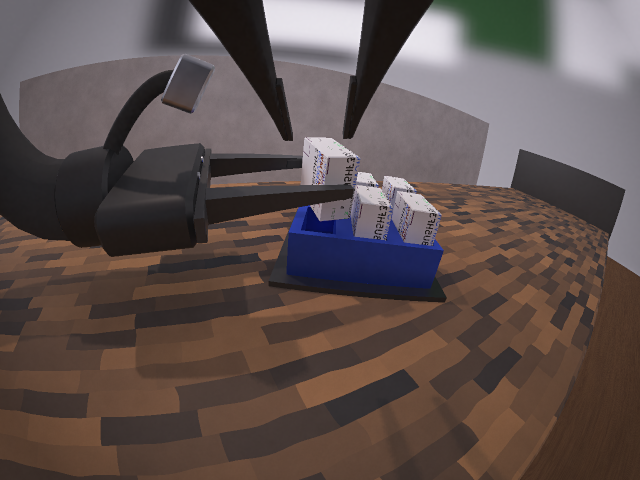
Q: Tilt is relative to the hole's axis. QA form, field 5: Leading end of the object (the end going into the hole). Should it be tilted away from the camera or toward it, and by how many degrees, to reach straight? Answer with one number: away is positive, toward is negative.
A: -9.1°
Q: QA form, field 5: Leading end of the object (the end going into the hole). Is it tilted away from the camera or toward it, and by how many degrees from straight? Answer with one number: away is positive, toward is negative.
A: 9.1°
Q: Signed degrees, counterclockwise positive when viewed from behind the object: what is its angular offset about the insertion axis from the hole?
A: +23.7
